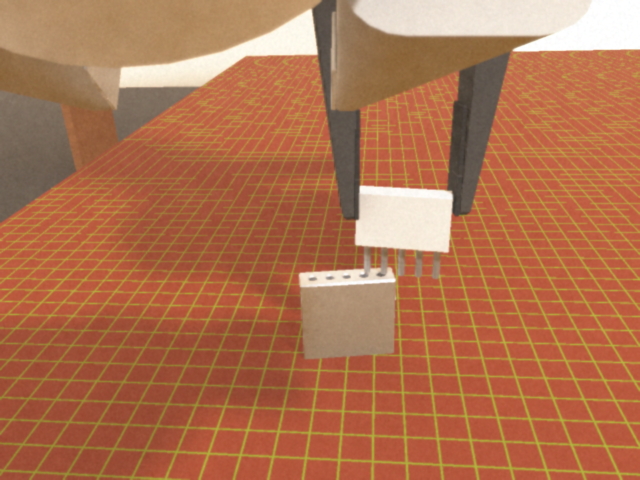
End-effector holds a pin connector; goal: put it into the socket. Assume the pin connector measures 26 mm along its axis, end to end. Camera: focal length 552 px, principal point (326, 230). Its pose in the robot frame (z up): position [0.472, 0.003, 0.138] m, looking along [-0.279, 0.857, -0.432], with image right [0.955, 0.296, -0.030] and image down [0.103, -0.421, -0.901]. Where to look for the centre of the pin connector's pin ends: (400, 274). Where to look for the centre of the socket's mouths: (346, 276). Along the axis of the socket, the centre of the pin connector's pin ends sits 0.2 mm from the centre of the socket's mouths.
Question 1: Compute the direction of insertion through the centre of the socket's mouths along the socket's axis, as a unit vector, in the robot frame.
[0.00, 0.00, -1.00]
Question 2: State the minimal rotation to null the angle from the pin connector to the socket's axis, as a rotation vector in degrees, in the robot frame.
[3, 0, 0]
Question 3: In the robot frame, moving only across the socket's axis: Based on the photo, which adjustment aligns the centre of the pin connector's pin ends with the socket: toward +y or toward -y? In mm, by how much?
-y, 5 mm
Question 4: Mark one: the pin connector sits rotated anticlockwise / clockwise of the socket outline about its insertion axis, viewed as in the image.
clockwise
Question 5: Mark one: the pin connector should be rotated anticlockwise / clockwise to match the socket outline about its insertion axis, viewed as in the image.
anticlockwise
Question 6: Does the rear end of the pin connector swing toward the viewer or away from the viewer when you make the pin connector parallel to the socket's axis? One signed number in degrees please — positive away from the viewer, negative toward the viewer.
-3
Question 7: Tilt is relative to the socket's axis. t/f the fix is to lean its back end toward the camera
true
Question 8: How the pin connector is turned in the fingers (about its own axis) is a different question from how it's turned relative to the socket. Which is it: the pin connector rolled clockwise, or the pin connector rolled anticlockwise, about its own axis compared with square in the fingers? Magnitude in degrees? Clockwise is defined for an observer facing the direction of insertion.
Clockwise, 17°
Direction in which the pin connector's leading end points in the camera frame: [0.01, 0.92, 0.39]
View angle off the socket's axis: 60°
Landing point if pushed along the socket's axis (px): (400, 274)
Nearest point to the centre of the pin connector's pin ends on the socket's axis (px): (346, 275)
